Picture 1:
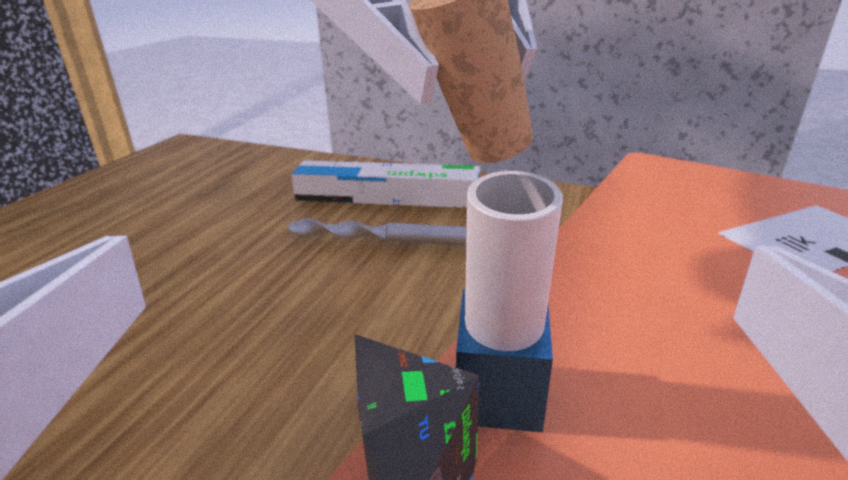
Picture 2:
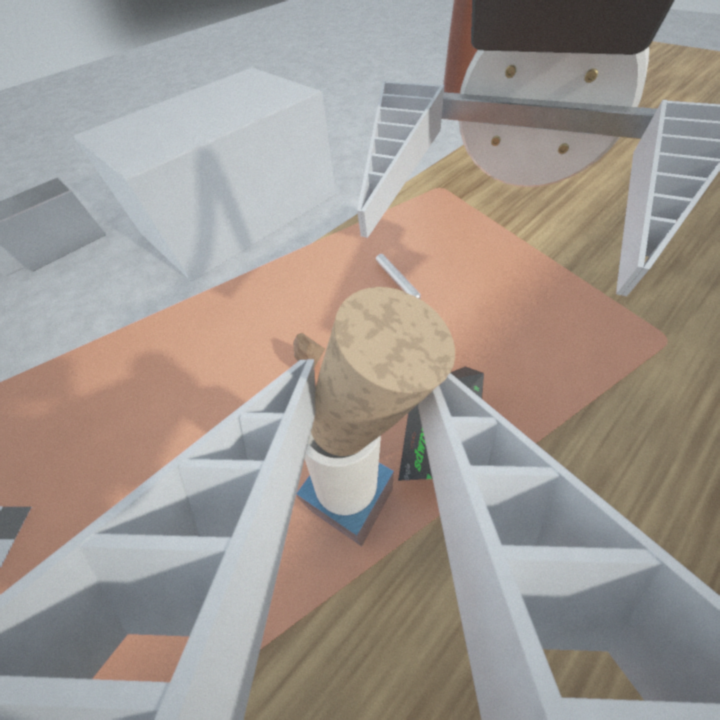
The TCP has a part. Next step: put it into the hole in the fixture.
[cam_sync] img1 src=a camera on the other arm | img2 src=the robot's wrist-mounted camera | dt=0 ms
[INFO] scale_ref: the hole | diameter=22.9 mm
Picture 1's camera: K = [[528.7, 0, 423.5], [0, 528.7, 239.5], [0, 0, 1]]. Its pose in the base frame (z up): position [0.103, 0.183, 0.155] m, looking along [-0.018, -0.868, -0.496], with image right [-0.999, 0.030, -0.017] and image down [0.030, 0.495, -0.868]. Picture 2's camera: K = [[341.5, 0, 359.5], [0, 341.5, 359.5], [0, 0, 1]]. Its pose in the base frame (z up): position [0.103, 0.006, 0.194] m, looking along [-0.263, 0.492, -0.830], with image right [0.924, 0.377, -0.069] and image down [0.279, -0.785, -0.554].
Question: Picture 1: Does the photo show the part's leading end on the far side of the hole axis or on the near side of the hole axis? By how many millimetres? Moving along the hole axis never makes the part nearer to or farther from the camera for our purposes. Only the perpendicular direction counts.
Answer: far side, 4.5 mm

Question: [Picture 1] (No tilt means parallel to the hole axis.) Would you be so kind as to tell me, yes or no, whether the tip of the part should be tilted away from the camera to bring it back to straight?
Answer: No

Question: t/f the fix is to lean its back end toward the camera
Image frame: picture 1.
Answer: false

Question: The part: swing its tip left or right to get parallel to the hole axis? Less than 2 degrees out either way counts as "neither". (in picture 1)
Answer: left

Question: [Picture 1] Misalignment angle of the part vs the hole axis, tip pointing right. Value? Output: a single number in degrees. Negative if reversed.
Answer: 17

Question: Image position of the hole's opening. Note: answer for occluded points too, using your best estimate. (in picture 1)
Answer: x=514, y=193

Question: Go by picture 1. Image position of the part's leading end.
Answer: x=500, y=144

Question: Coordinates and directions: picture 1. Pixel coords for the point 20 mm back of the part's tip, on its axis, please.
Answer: x=481, y=80

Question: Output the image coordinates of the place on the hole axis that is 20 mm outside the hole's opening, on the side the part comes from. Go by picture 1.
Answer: x=519, y=129

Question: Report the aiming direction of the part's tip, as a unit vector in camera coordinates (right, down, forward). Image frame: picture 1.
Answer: [0.33, 0.75, 0.57]

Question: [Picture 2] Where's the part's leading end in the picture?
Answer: x=341, y=423

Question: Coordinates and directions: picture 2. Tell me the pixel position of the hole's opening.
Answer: x=339, y=425

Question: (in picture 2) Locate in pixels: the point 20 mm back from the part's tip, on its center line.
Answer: x=361, y=392

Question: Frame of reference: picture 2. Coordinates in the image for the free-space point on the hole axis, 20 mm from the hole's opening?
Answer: x=335, y=391

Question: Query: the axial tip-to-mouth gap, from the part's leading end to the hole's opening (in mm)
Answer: 13.2 mm

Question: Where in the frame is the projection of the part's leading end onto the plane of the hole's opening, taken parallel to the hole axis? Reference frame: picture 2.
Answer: x=343, y=443

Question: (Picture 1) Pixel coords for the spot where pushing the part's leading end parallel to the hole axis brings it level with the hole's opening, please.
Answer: x=498, y=184

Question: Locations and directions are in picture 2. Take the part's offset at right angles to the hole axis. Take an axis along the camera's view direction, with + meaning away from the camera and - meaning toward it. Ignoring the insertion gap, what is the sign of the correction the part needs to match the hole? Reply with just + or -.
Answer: +
